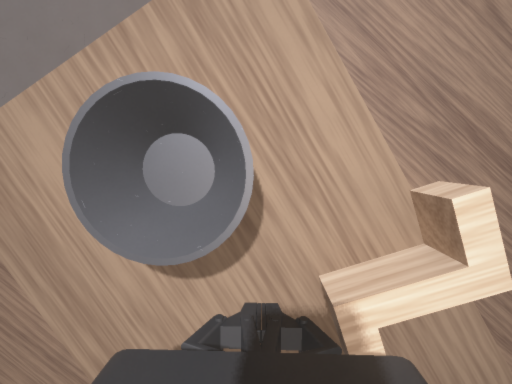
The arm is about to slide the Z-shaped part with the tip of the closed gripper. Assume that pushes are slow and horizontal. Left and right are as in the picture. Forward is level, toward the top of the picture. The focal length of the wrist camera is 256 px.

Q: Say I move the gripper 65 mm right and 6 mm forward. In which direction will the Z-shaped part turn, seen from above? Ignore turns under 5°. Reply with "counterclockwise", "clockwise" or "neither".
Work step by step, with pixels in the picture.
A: The push goes from [261, 312] to [369, 305].
In the picture, it goes mostly right.
The center of mass is at [403, 281]. Projected to the push's height, it's at [392, 272].
The push's line passes below the center of mass.
Pushing right, below the center of mass, turns it counterclockwise.
Answer: counterclockwise
